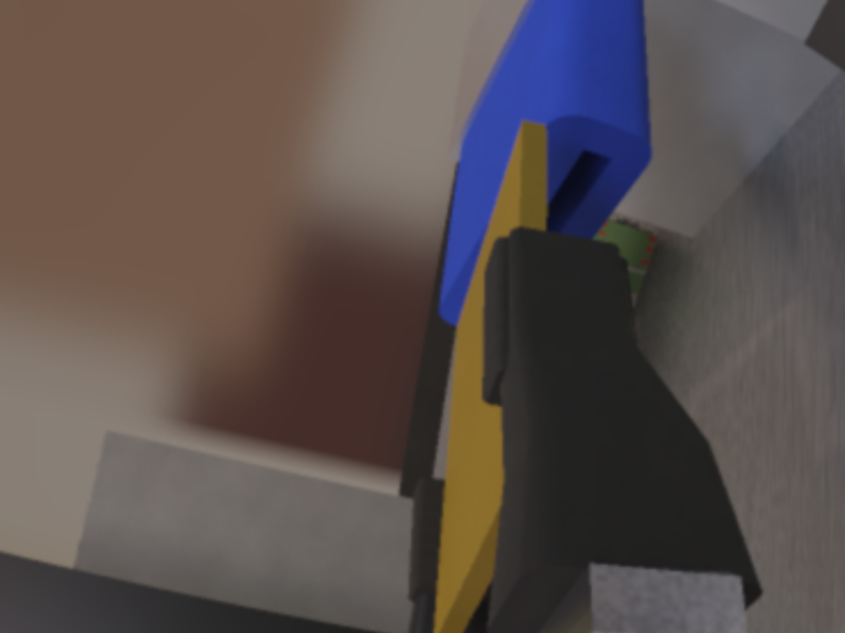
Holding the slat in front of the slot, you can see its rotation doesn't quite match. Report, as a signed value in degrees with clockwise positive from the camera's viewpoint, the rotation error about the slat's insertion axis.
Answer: -8 degrees

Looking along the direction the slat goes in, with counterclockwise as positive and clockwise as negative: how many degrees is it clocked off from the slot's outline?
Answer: 8°

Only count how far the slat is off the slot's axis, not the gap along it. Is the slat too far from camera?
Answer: No

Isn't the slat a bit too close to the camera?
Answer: Yes

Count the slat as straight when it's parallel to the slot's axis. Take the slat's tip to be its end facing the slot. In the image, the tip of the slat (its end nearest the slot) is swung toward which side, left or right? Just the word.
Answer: left

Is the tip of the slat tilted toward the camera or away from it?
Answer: away

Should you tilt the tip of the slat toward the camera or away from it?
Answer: toward

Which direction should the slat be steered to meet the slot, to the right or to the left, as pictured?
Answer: It should be steered to the right.

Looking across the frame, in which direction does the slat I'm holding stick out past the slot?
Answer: To the left.

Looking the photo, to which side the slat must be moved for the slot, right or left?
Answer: Right
